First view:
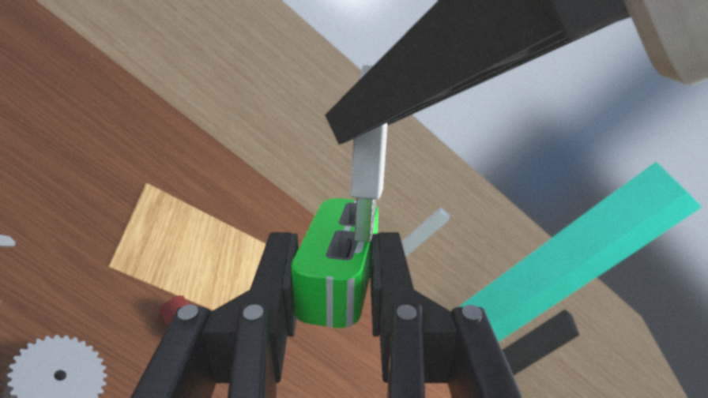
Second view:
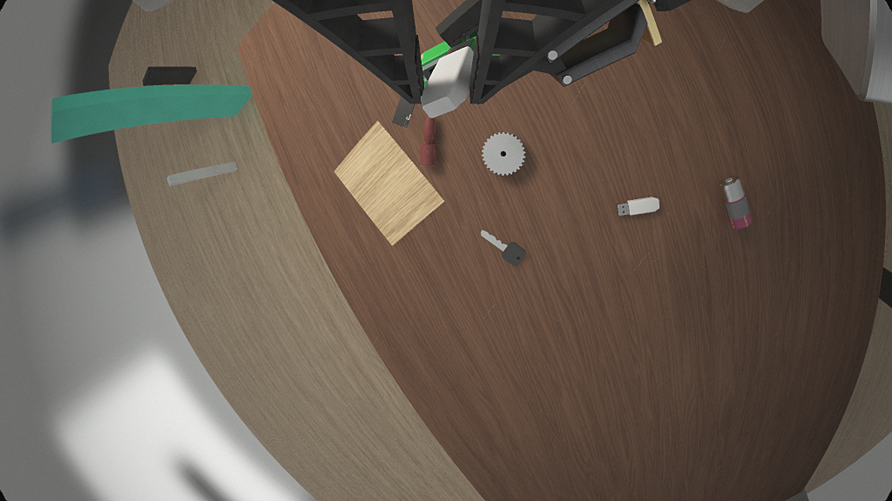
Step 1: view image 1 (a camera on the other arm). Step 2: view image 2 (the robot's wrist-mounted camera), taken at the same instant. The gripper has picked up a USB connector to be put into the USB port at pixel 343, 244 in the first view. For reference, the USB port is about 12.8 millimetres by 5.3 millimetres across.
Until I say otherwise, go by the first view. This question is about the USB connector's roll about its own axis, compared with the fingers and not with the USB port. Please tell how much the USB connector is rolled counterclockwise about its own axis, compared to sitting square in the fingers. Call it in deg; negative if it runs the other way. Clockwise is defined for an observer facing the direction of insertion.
33
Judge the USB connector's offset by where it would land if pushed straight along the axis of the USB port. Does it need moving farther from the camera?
No.
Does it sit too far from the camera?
Yes.
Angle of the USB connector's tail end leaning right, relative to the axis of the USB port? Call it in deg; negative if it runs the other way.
2
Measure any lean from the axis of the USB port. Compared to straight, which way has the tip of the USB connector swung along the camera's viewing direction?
Toward the camera
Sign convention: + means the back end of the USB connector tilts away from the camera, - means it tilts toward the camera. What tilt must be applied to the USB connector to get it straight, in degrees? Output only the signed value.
-14
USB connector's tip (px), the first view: (364, 235)
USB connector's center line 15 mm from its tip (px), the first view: (367, 182)
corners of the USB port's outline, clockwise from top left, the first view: (338, 231), (356, 233), (348, 258), (329, 256)
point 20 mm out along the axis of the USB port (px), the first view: (344, 179)
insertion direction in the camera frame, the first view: [-0.02, 0.88, 0.47]
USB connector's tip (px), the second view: (463, 47)
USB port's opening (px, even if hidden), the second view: (476, 52)
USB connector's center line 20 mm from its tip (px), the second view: (454, 68)
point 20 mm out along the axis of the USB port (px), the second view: (481, 69)
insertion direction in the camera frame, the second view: [0.00, -0.82, 0.58]
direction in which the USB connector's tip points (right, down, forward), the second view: [0.21, -0.87, 0.45]
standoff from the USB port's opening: 2 mm
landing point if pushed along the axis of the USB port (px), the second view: (463, 46)
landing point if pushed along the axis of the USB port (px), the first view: (364, 240)
